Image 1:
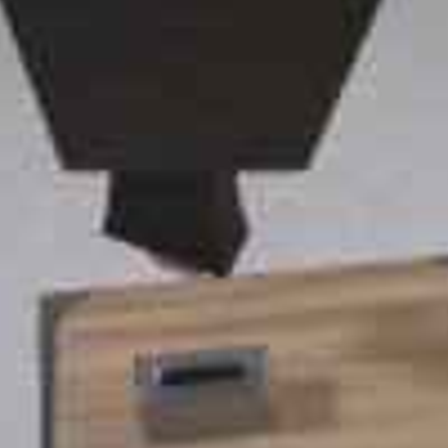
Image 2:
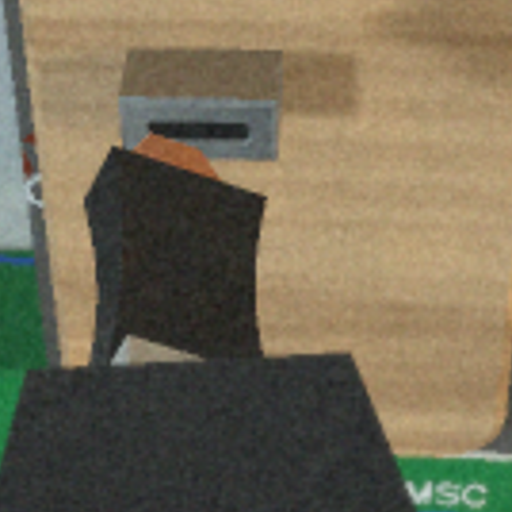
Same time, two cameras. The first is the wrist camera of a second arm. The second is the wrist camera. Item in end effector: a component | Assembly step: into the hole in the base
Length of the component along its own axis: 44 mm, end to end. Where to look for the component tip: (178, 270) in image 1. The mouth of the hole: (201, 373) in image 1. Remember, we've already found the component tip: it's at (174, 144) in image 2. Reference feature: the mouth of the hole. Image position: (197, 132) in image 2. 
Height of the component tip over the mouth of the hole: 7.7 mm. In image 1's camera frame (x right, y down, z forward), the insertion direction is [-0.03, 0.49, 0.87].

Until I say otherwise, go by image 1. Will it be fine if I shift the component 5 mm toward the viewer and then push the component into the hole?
No. Tilt the component's back end 6° to the left and 3° away from the viewer, pivoting on its tip. Twist it 26° anticlockwise, as seen from its back end. Then make that move, and guide it straight in.

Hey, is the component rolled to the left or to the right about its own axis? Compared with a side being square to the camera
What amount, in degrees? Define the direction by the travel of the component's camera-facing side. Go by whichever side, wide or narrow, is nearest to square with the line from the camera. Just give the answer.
27° left
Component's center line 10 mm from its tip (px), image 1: (174, 197)
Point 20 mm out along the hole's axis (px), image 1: (164, 232)
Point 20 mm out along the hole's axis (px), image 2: (165, 337)
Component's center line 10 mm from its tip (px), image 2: (175, 253)
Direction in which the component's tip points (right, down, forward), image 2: [0.04, -0.72, 0.69]
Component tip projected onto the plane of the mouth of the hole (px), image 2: (186, 72)
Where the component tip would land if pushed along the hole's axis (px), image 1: (192, 322)
